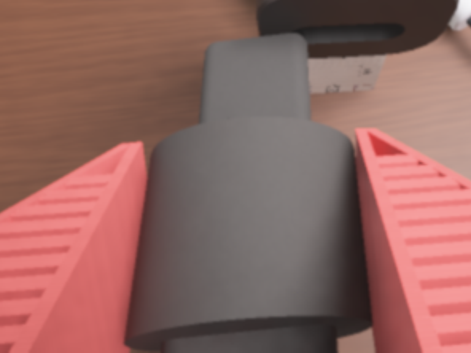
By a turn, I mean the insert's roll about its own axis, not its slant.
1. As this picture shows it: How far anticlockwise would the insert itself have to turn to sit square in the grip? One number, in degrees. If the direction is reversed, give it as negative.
-8

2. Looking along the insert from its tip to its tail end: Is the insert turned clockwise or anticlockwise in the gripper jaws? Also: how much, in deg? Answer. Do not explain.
8° clockwise

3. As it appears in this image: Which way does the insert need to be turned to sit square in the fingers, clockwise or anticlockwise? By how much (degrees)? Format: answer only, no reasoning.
8° clockwise
